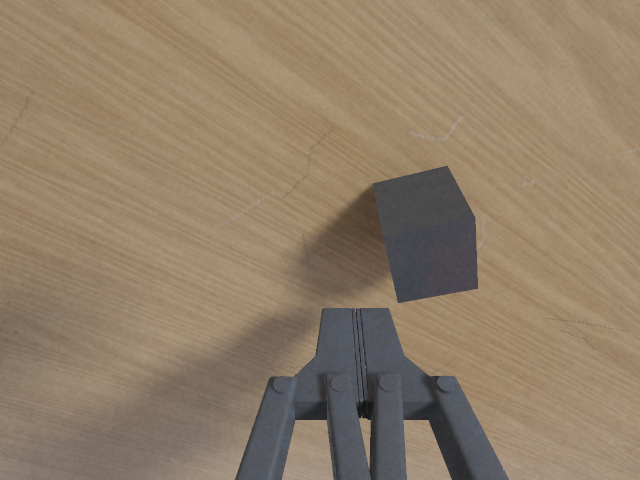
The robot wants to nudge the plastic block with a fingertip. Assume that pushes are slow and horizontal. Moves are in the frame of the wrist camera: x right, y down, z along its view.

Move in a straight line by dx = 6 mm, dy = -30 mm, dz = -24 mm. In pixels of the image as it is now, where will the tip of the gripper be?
(384, 225)

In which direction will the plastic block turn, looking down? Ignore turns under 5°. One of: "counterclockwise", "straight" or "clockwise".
clockwise
